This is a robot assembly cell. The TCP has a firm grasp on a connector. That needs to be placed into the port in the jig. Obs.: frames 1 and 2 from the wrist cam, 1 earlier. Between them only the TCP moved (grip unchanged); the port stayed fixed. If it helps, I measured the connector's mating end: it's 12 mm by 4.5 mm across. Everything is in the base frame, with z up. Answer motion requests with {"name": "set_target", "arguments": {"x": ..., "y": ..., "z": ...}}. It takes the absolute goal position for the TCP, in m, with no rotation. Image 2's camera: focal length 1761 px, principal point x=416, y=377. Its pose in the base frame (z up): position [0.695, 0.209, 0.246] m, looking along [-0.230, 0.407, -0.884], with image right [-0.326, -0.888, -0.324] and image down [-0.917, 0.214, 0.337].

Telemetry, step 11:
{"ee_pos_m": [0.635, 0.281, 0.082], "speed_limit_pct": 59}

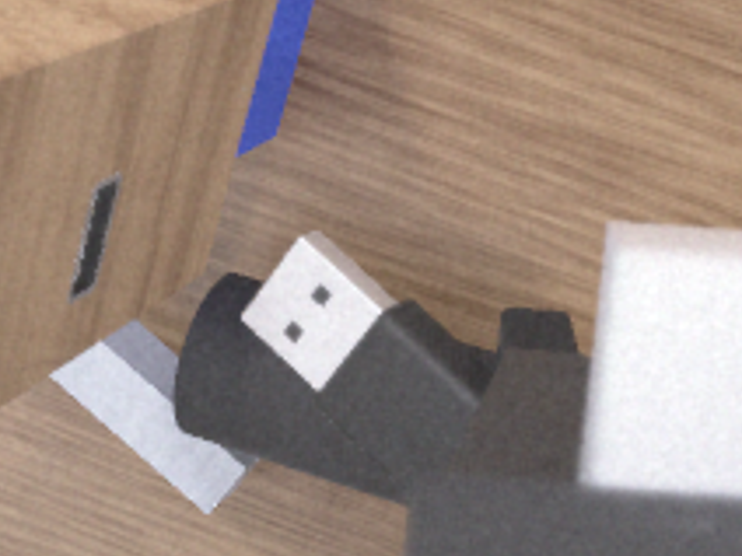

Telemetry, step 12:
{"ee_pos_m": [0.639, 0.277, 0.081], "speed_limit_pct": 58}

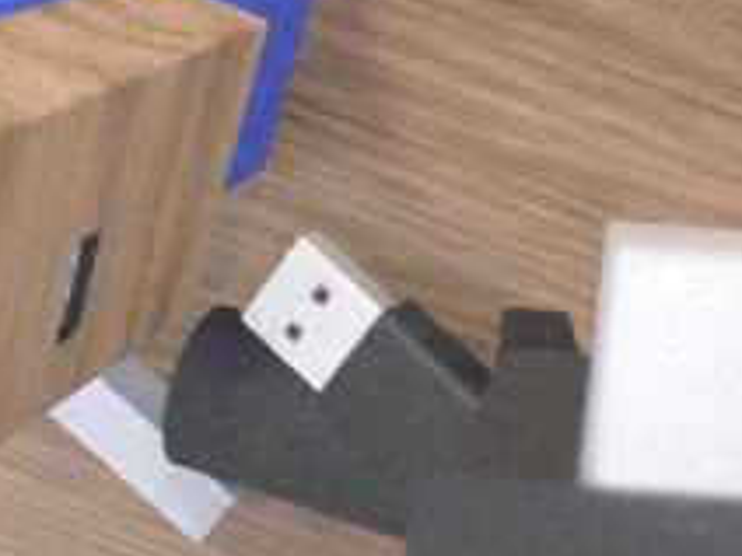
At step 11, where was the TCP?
[0.635, 0.281, 0.082]
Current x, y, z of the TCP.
[0.639, 0.277, 0.081]
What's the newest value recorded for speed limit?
58%
